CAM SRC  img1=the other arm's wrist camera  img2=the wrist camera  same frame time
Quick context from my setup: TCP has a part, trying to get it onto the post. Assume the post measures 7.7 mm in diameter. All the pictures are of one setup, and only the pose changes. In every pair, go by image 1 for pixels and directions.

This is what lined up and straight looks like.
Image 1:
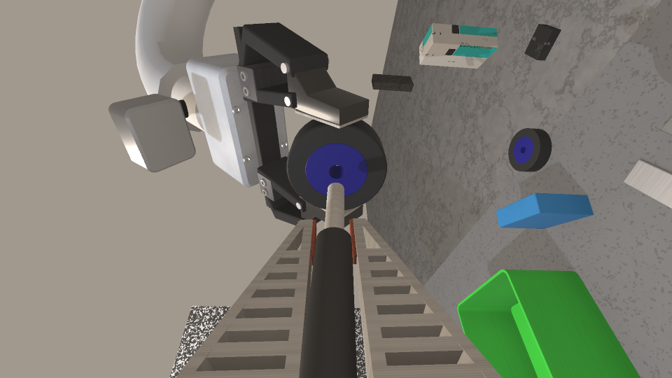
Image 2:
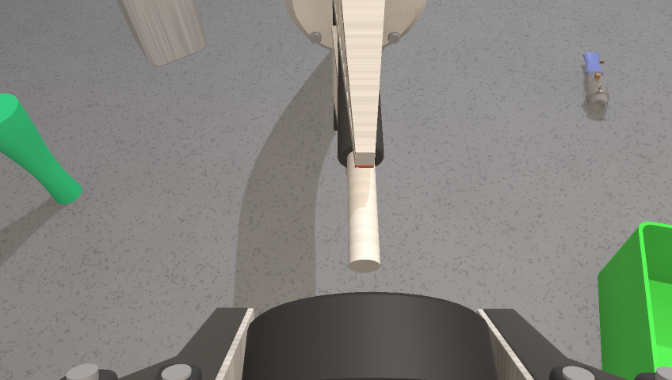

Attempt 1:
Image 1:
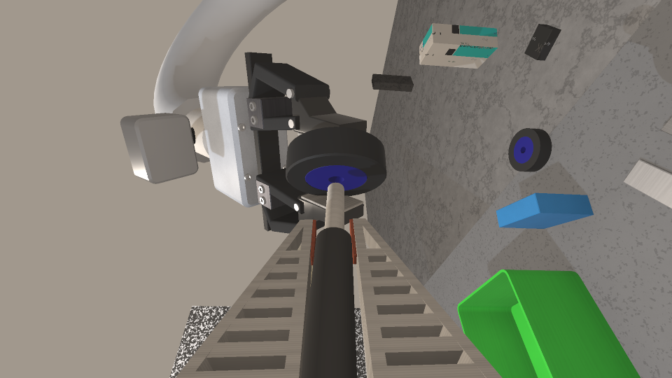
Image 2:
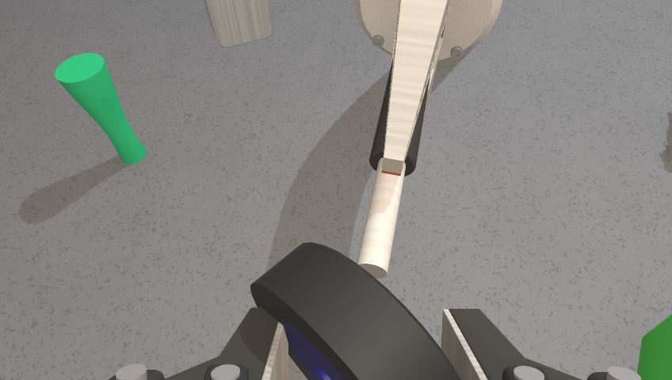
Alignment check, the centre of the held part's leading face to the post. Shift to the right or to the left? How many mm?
0 mm

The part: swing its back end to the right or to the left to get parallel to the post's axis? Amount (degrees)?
right, 2°

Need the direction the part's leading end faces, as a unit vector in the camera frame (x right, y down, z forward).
[0.01, 0.92, -0.38]

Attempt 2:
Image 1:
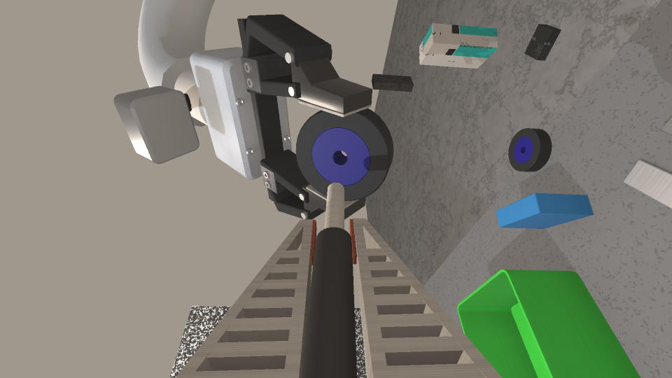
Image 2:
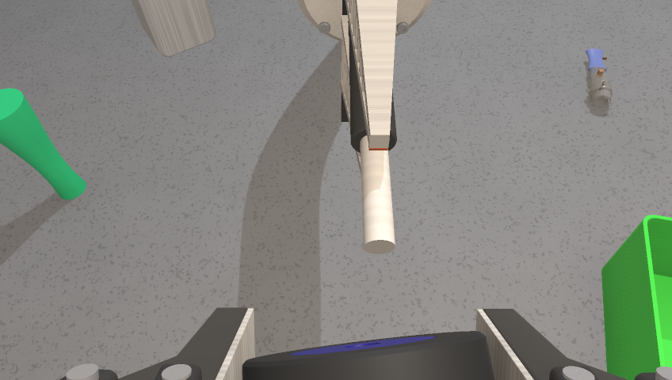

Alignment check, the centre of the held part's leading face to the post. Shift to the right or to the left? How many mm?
left, 2 mm

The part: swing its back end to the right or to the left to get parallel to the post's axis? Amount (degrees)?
left, 17°

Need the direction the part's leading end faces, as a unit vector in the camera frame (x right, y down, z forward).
[-0.31, 0.43, -0.85]

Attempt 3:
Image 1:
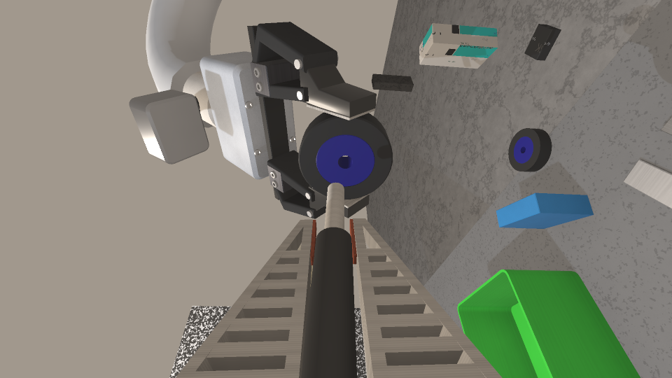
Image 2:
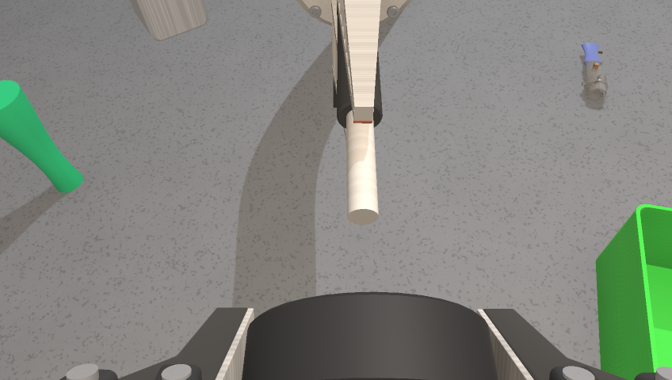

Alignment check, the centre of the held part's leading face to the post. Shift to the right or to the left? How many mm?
left, 5 mm

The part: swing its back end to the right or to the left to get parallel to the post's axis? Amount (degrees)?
0°

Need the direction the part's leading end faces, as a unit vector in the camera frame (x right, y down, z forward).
[-0.02, 0.56, -0.83]
